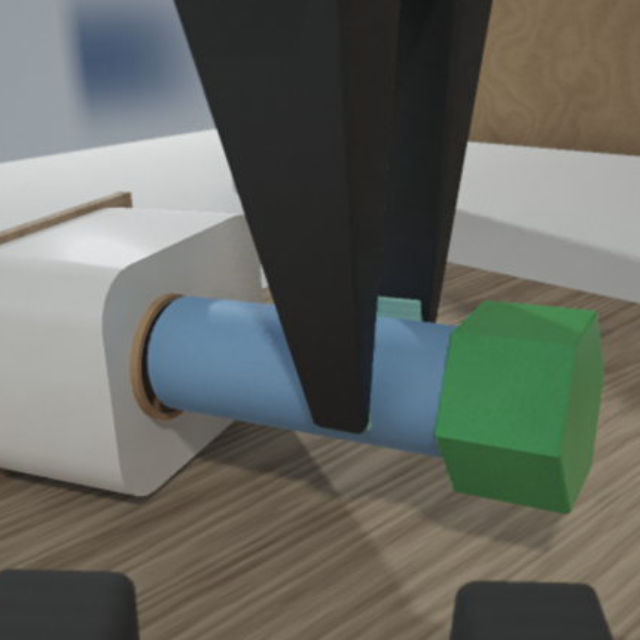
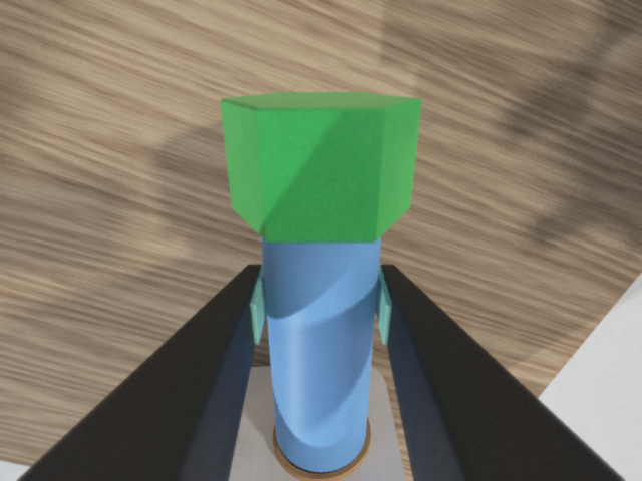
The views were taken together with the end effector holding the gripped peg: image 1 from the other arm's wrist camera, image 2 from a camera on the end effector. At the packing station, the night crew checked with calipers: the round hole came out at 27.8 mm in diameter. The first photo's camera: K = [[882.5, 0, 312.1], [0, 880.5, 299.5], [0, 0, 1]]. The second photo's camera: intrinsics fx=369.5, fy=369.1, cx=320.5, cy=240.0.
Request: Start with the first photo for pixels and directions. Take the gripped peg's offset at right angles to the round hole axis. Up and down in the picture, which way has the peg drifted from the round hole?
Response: Up
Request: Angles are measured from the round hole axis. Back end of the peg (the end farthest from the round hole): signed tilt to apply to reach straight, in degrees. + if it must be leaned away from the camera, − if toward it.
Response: 4°
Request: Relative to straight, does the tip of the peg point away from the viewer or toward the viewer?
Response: away
